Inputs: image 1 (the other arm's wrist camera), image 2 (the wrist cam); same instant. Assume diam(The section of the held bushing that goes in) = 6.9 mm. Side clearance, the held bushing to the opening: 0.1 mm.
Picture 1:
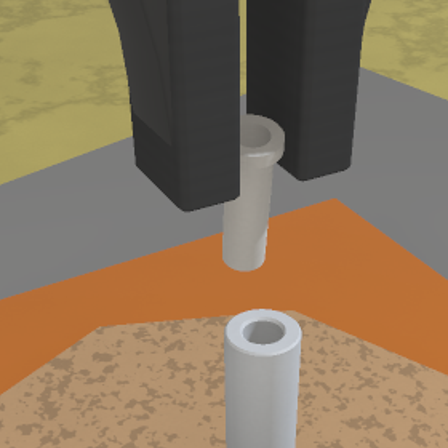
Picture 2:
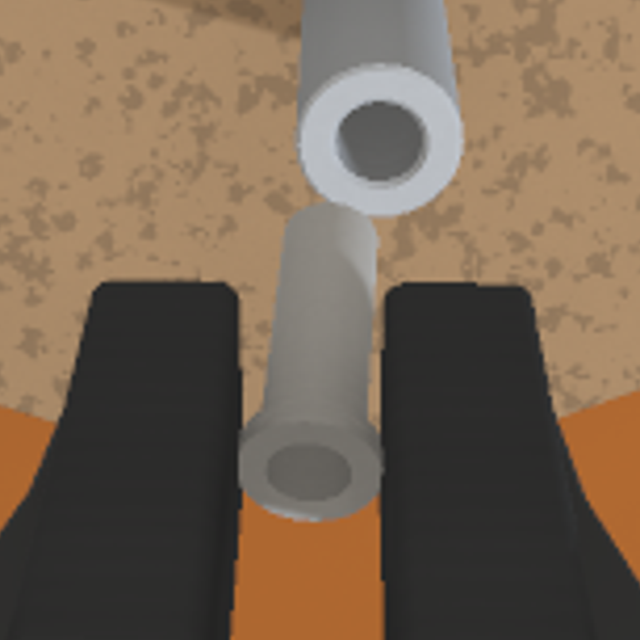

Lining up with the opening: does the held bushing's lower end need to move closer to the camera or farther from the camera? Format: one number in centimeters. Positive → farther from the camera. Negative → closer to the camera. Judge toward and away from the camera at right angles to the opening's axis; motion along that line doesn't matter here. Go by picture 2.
0.01

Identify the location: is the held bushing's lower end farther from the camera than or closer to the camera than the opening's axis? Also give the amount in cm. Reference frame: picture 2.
Closer, 0.01 cm
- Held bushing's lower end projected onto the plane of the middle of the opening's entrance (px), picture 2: [331, 144]
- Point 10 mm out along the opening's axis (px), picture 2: [381, 202]

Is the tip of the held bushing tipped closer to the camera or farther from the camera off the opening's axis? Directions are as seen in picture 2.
Closer
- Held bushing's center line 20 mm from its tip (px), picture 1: [250, 150]
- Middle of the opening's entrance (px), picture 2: [379, 144]
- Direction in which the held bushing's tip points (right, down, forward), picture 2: [0.08, -0.68, 0.73]
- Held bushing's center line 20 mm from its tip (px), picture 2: [311, 443]
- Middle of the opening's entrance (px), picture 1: [262, 330]
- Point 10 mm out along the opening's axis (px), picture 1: [263, 281]
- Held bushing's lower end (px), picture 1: [243, 256]

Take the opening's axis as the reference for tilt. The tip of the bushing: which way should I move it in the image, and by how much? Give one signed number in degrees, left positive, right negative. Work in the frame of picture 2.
3°

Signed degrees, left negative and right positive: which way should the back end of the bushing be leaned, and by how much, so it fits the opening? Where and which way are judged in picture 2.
+3°
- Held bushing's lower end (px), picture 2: [330, 239]
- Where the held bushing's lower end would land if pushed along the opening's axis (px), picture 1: [243, 336]
